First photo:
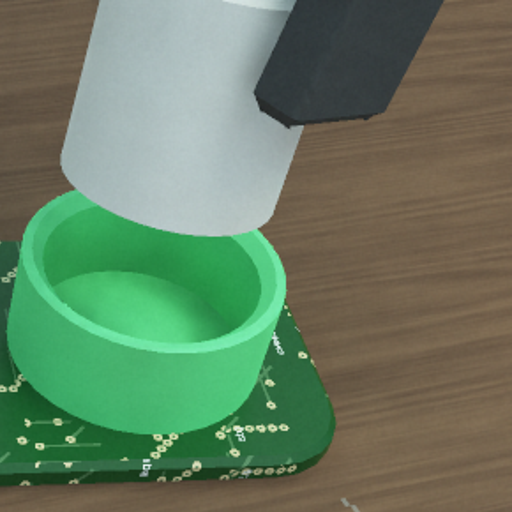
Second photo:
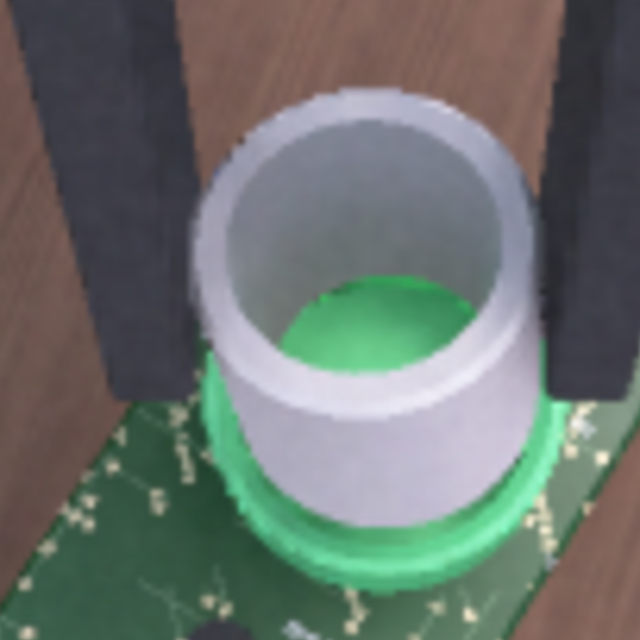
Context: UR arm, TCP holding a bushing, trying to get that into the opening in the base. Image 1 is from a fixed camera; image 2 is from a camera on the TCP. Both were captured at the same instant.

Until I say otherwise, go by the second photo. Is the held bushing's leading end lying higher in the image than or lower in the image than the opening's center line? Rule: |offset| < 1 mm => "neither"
Lower
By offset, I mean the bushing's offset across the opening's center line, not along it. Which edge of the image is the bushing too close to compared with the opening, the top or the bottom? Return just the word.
bottom
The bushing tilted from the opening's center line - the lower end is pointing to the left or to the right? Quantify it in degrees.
Right, 4°
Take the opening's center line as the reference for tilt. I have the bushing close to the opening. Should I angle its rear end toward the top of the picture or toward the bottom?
Bottom
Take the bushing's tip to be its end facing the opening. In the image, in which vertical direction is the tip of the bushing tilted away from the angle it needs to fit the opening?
Down
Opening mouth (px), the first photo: [154, 260]
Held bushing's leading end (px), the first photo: [167, 180]
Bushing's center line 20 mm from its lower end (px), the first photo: [212, 29]
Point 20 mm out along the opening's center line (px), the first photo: [187, 134]
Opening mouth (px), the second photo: [385, 394]
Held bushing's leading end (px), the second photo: [387, 383]
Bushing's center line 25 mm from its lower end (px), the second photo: [366, 265]
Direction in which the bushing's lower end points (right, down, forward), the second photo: [0.07, 0.29, 0.95]
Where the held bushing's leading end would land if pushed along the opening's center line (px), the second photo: [385, 412]
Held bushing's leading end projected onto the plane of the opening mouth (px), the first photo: [145, 265]
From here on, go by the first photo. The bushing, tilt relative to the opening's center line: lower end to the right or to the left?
Left
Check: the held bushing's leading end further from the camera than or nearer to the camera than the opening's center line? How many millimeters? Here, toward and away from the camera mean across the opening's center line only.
Nearer, 1 mm
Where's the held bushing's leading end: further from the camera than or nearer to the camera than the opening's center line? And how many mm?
Nearer, 1 mm
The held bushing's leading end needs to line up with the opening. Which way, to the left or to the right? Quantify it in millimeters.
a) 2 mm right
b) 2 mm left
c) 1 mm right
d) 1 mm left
c
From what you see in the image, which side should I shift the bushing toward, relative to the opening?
The right
